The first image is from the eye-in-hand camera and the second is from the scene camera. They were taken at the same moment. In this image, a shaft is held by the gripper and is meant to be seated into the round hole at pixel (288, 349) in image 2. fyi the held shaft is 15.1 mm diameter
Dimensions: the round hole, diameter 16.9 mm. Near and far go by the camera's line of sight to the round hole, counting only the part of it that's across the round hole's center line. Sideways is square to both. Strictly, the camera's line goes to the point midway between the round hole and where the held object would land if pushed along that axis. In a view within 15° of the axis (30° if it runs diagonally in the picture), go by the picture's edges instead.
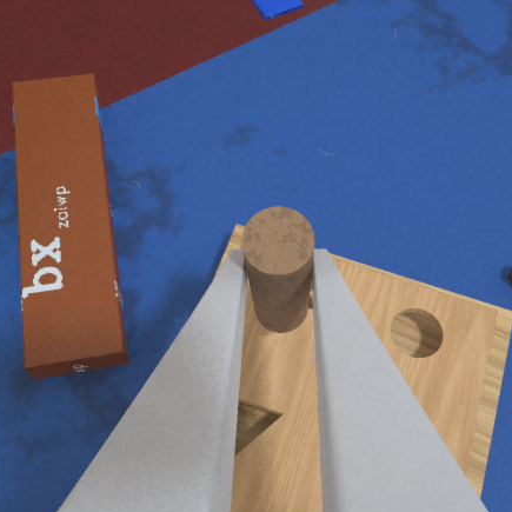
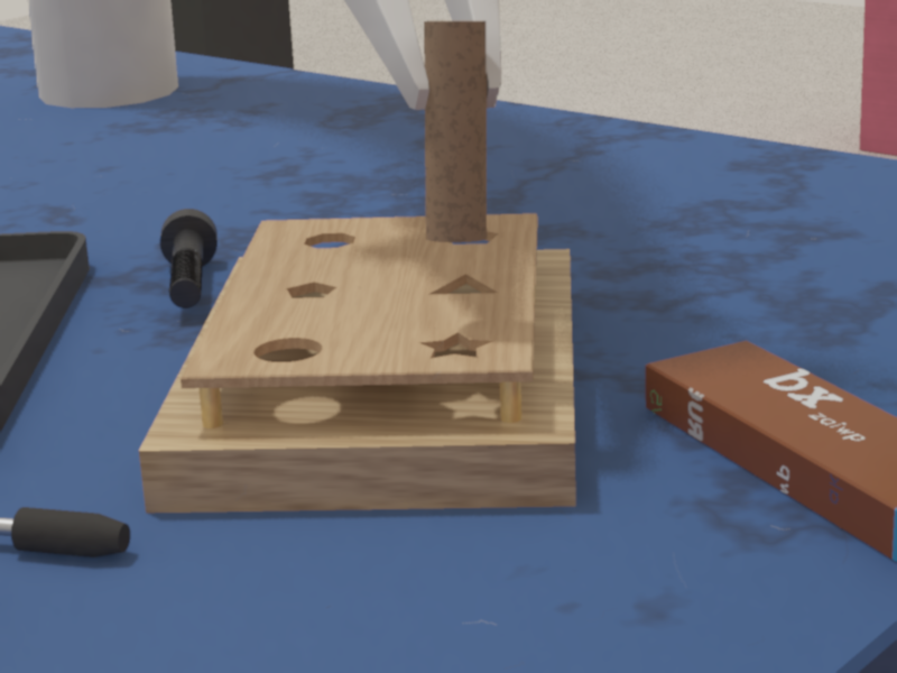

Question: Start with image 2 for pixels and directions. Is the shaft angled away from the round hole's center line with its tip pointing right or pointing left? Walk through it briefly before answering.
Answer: Tip at (456, 238)
50 mm back along its center line: (455, 33)
If it were straight, that would be at (447, 37)
The difference has a component of 9.6 px right
At about 4.17 px/mm, that's 9.6 / 4.17 = 2.3 mm
Its top leans asin(2.3 / 50) = 3° that way, so its tip points left
Final answer: left

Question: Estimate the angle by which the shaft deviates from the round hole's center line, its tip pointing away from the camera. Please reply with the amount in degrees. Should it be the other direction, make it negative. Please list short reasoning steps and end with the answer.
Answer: If it were straight, the shaft would be seen about 73° from end-on
It's seen about 82° from end-on
Its top leans 82 - 73 = 9° away from the camera, so its tip points toward the camera
Final answer: -9

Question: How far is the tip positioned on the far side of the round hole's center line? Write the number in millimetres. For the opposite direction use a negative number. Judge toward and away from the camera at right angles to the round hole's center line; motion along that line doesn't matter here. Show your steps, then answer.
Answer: Image 2: tip at (456, 238), round hole at (288, 349)
Image 1: tip at (281, 306), round hole at (416, 332)
Let g be the gap along the axis, d the offset away from image 2's camera, and s the offset to the right in image 2
s ≈ 42.9 mm
In image 2 it looks 24.1 mm out along the axis: 0.94 g + 0.35 d - 0.02 s = 24.1
In image 1 it looks -14.5 mm out along the axis: 0.45 g - 0.82 d - 0.36 s = -14.5
Solving: g = 22.4 mm, d = 11.1 mm
Final answer: 11.1

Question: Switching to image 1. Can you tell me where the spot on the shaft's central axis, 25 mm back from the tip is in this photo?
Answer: (279, 280)

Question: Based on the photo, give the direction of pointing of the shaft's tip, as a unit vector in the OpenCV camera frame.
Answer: [0.02, 0.29, 0.96]

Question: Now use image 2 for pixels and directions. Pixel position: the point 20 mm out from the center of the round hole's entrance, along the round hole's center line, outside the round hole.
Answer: (281, 272)

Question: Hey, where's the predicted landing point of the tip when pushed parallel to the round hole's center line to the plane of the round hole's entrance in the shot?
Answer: (460, 323)

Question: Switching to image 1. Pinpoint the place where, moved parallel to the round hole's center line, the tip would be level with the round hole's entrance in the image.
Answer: (276, 336)
